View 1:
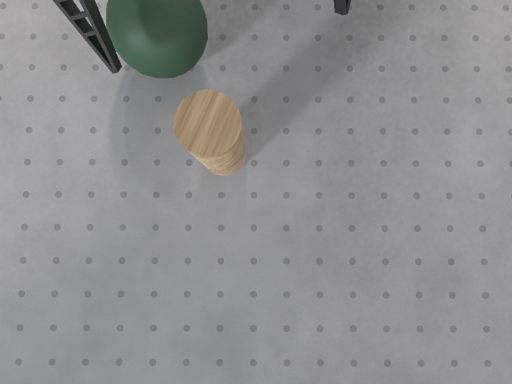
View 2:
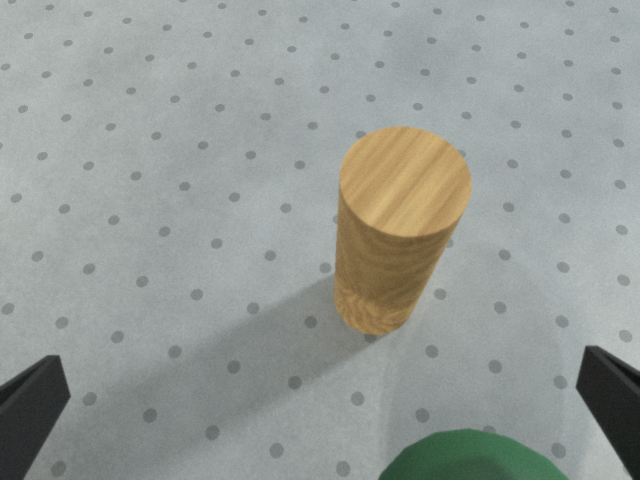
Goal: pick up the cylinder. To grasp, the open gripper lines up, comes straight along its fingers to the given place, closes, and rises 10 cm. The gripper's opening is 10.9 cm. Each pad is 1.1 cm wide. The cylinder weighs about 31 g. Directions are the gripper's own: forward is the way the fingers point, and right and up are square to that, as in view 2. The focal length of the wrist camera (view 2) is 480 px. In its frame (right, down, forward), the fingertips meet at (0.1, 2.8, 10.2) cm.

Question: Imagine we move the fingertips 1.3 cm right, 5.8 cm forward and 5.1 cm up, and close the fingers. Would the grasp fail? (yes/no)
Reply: yes

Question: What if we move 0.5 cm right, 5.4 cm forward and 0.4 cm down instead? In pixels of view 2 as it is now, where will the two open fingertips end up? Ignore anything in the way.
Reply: (164, 275) and (506, 269)

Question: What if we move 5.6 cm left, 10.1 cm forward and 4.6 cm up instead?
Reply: (16, 98) and (313, 93)

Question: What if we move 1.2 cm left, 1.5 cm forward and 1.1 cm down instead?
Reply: (55, 375) and (492, 367)
